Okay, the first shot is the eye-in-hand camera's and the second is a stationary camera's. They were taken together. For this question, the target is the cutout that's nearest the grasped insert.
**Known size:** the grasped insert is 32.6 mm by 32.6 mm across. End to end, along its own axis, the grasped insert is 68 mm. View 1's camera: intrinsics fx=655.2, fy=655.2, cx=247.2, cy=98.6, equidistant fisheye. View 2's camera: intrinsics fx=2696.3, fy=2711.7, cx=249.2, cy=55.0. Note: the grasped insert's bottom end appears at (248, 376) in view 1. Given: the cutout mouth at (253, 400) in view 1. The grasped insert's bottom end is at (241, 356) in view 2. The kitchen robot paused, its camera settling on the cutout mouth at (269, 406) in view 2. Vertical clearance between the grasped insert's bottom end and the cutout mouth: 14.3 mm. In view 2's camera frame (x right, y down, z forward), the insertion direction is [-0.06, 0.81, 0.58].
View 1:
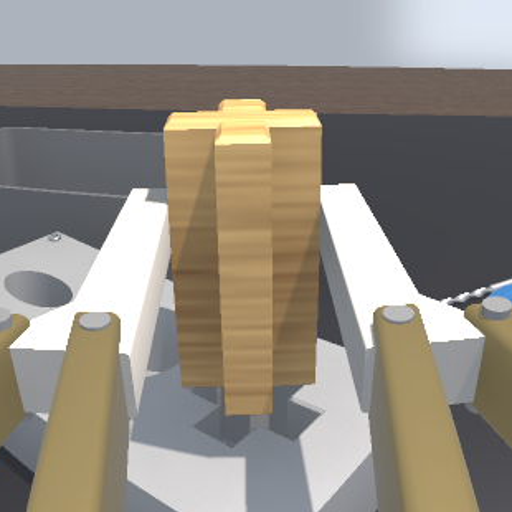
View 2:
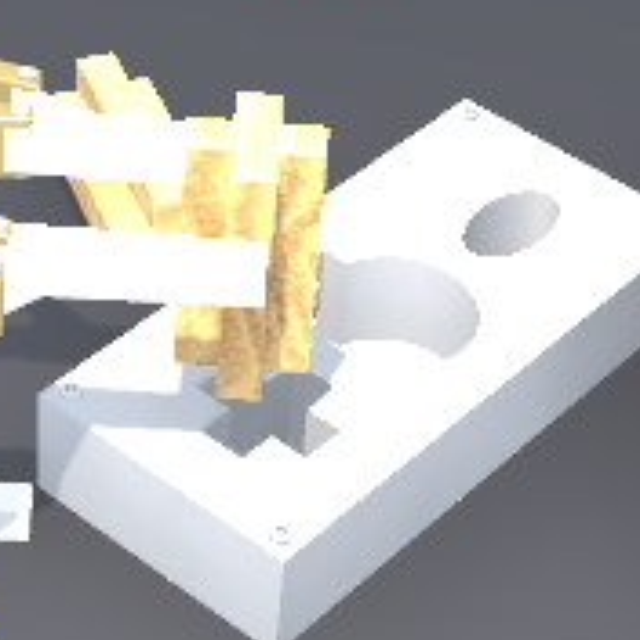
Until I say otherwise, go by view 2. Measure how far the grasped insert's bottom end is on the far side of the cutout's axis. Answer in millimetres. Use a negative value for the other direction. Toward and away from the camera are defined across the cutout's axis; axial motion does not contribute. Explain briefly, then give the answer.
View 2: bottom at (241, 356), cutout at (269, 406)
View 1: bottom at (248, 376), cutout at (253, 400)
Let g be the gap along the axis, d the offset away from view 2's camera, and s the offset to the right in view 2
s ≈ -7.7 mm
In view 2 it looks 11.3 mm out along the axis: 0.73 g + 0.68 d + 0.01 s = 11.3
In view 1 it looks -1.2 mm across the axis (right is positive): -1.0 d = -1.2
Solving: g = 14.5 mm, d = 1.2 mm
Answer: 1.2
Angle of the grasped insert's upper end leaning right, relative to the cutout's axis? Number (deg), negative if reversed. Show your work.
Bottom at (241, 356)
50 mm back along its center line: (252, 195)
If it were straight, that would be at (252, 195)
The difference has a component of 0.0 px right
At about 4.31 px/mm, that's 0.0 / 4.31 = 0.0 mm
Its upper end leans asin(0.0 / 50) = 0° that way
Answer: 0
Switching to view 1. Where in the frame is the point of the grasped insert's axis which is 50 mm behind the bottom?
(243, 194)
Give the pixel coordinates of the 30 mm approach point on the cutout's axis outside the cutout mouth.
(251, 309)
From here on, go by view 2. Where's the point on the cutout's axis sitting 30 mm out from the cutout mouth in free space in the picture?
(276, 313)
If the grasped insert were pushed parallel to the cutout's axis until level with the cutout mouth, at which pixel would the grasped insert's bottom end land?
(238, 400)
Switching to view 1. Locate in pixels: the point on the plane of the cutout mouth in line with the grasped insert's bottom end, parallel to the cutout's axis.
(249, 418)
